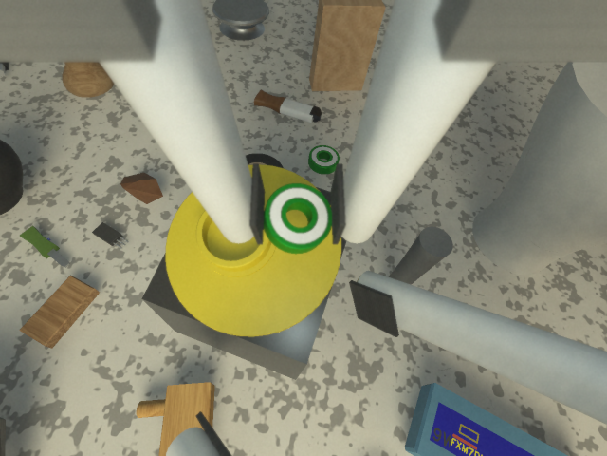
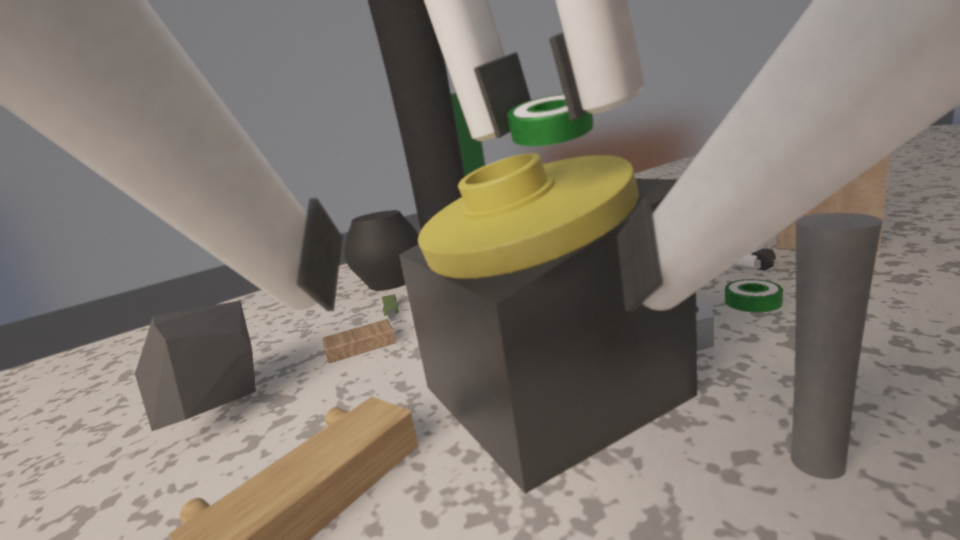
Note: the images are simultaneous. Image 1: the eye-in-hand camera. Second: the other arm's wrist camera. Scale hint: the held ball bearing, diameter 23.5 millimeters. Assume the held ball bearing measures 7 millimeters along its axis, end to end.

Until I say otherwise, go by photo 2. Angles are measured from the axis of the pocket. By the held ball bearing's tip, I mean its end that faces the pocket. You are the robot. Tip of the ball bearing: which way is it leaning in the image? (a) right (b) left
b
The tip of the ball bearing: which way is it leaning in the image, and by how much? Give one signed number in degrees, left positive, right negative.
8.5°
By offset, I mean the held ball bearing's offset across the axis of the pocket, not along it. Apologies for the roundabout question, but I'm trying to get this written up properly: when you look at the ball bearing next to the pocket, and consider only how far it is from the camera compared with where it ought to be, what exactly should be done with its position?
Move it farther from the camera
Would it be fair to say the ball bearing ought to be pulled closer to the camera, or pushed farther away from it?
pushed
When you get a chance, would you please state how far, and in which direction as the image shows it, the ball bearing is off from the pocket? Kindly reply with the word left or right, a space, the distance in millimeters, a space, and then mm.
right 19.1 mm
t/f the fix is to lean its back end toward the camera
false
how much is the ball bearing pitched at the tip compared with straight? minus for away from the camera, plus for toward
-7.2°
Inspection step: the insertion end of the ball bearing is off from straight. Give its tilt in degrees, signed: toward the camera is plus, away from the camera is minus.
-7.2°
